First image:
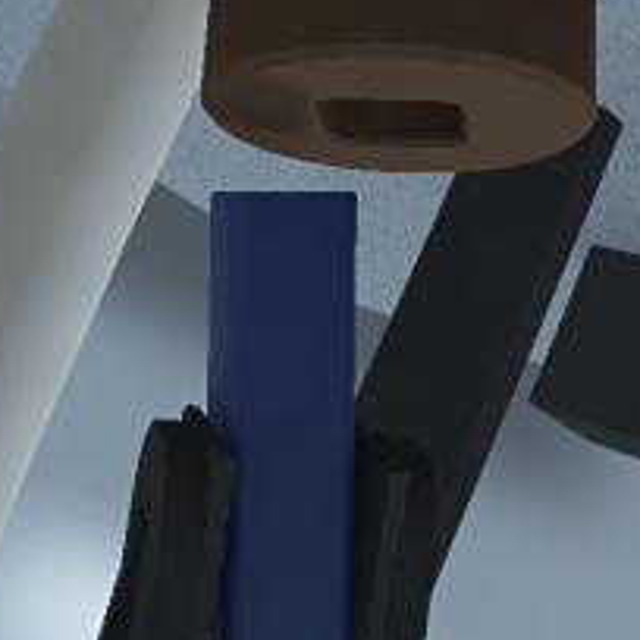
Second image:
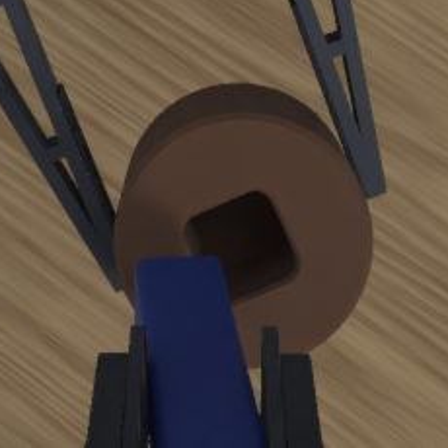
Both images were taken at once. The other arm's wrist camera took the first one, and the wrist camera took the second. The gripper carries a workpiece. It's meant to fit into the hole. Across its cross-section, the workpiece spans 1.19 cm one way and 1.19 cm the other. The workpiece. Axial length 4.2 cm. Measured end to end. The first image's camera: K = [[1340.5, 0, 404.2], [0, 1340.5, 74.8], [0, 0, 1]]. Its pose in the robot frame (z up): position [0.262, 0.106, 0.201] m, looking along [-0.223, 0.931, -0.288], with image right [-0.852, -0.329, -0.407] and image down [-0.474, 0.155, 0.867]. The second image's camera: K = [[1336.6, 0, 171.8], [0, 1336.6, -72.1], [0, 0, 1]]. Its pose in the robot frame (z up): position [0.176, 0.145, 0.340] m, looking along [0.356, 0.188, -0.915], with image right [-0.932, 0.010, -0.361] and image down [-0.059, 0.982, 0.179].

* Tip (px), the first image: (282, 191)
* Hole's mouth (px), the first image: (390, 124)
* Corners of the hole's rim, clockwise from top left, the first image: (310, 100), (460, 103), (464, 146), (328, 143)
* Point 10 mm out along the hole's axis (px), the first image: (385, 227)
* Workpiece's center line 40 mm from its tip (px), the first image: (275, 627)
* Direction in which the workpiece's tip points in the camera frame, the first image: [0.01, -1.00, 0.09]
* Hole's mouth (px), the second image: (240, 248)
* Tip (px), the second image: (177, 294)
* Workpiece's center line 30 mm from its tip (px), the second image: (202, 428)
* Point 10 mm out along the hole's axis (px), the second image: (242, 268)
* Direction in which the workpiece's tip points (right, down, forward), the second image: [-0.09, -0.26, 0.96]
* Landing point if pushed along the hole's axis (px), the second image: (178, 280)
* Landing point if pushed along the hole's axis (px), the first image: (287, 124)

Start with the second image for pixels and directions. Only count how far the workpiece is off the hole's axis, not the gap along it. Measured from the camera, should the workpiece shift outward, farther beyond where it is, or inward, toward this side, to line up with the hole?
Inward

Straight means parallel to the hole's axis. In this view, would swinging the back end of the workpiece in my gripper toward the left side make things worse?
No

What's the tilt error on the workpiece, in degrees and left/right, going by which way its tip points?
6° left

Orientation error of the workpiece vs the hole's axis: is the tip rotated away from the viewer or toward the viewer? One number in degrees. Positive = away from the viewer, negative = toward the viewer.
-13

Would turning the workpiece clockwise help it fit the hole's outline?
No.

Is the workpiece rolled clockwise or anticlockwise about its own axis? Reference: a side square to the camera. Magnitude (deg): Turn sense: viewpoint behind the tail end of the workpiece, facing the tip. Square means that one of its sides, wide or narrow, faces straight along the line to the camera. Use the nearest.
Clockwise, 10°

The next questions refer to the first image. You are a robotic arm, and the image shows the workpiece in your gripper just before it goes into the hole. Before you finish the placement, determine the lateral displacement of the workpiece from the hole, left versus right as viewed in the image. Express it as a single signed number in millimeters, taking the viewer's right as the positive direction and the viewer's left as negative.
-10 mm

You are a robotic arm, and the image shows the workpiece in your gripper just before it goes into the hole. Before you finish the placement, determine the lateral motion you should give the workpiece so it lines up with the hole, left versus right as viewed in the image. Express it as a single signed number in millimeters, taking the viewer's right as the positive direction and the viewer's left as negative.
+10 mm
